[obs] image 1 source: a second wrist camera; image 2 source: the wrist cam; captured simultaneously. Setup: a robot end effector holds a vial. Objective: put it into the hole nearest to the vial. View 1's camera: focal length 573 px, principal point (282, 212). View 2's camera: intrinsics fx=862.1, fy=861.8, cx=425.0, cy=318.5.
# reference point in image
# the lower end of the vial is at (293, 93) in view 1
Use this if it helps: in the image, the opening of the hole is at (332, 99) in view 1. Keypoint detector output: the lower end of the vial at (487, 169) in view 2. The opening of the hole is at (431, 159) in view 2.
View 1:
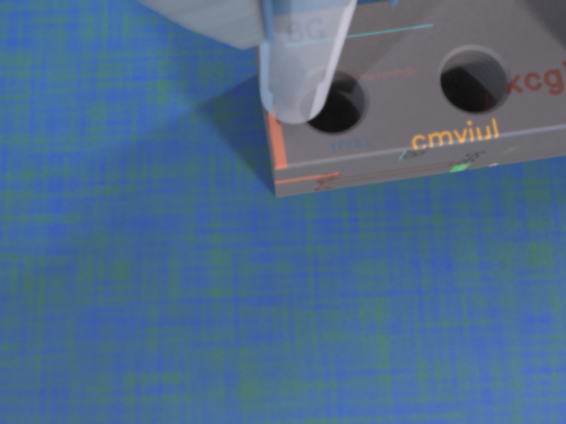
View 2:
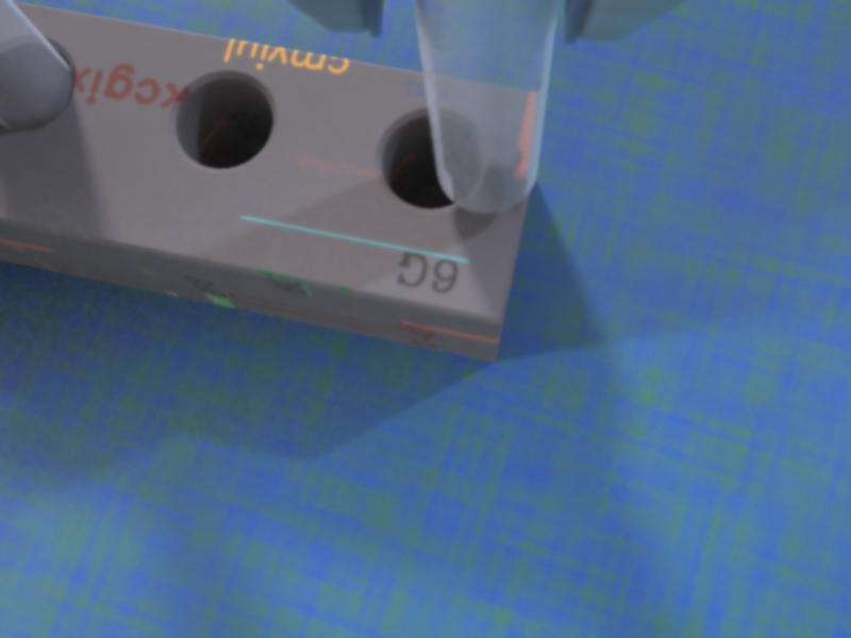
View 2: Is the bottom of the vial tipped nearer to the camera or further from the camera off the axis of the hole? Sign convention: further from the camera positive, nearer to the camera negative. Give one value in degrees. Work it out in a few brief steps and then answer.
If it were straight, the vial would be seen about 23° from end-on
It's seen about 25° from end-on
Its tail end leans 25 - 23 = 2° further from the camera, so its bottom points nearer to the camera
Final answer: -2
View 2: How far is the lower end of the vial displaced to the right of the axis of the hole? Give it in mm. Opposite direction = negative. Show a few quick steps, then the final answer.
Bottom at (487, 169), hole at (431, 159)
Gap along the axis ≈ 3.6 mm
Pushed straight in, it lands at (486, 178)
Its miss has a component of 54.8 px to the right
Scale that way ≈ 6.43 px/mm
Offset = 54.8 / 6.43 = 8.5 mm
Final answer: +8.5
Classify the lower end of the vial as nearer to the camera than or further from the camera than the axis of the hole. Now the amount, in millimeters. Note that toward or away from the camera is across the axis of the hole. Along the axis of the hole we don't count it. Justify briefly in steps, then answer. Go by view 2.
View 2: bottom at (487, 169), hole at (431, 159)
View 1: bottom at (293, 93), hole at (332, 99)
Let g be the gap along the axis, d the offset away from view 2's camera, and s the offset to the right in view 2
s ≈ 8.5 mm
In view 2 it looks -2.4 mm out along the axis: 0.4 g + 0.91 d - 0.07 s = -2.4
In view 1 it looks -0.6 mm out along the axis: 0.37 g - 0.76 d - 0.53 s = -0.6
Solving: g = 3.4 mm, d = -3.5 mm
Final answer: nearer, 3.5 mm
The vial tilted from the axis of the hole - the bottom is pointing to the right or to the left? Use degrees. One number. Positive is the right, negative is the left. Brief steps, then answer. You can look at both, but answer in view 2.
Bottom at (487, 169)
30 mm back along its center line: (486, 61)
If it were straight, that would be at (492, 69)
The difference has a component of 6.1 px to the left
At about 8.55 px/mm, that's 6.1 / 8.55 = 0.7 mm
Its tail end leans asin(0.7 / 30) = 1° that way, so its bottom points to the right
Final answer: +1
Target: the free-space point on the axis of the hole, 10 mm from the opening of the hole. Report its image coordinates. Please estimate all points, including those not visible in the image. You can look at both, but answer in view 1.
(335, 82)
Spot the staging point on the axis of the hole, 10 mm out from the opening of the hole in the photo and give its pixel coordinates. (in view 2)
(428, 131)
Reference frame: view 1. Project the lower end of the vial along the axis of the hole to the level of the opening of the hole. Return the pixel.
(292, 99)
